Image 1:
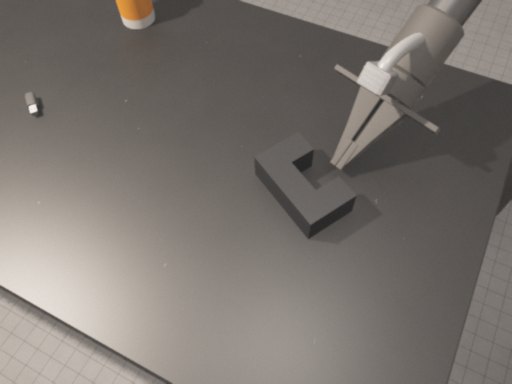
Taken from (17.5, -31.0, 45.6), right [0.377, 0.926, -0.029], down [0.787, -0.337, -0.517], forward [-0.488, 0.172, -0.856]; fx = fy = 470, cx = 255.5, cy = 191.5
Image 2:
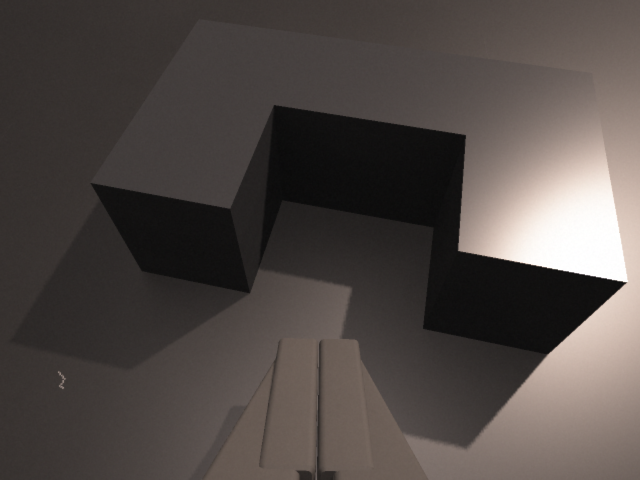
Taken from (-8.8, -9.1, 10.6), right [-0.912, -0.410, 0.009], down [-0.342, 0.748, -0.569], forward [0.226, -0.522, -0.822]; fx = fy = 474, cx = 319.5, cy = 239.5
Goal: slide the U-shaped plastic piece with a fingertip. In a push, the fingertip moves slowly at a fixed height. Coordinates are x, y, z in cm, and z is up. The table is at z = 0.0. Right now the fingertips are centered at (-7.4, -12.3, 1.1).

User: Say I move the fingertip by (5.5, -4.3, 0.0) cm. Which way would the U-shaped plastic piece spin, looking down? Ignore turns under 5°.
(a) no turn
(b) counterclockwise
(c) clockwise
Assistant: c

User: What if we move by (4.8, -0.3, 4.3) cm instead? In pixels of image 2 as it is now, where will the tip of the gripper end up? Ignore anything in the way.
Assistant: (51, 131)

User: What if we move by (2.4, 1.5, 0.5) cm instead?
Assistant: (174, 372)

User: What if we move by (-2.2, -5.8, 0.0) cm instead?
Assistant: (489, 201)
